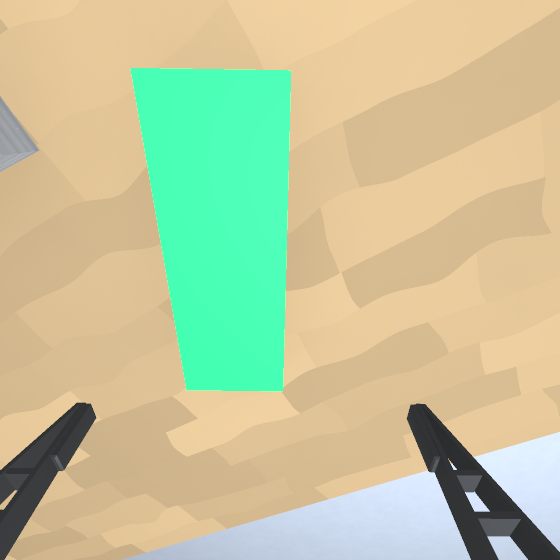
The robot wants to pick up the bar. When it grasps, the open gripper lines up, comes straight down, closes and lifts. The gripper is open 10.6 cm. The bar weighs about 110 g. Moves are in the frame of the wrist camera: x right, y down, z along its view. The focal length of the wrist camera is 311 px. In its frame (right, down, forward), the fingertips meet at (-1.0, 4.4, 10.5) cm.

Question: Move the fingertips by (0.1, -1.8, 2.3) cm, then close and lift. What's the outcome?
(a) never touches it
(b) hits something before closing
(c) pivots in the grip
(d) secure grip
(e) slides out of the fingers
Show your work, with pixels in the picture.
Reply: Open fingertips: (131, 342) and (387, 343)
Their height above the table: 2.4 cm
Way in: clear.
Between the pads: nothing. They close 0.2 cm short of it.
Answer: a
